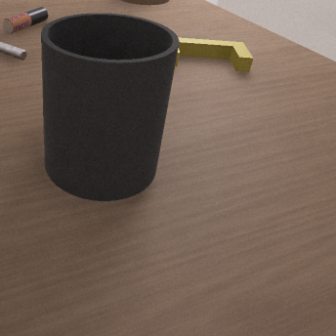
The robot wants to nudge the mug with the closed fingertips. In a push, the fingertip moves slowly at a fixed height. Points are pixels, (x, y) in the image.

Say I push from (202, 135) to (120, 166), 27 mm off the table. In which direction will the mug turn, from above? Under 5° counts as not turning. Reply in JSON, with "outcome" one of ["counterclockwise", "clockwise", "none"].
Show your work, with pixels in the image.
In the image, it goes mostly left.
The center of mass is at (98, 108). Projected to the push's height, it's at (97, 125).
The push's line passes below the center of mass.
Pushing left, below the center of mass, turns it clockwise.
Answer: {"outcome": "clockwise"}
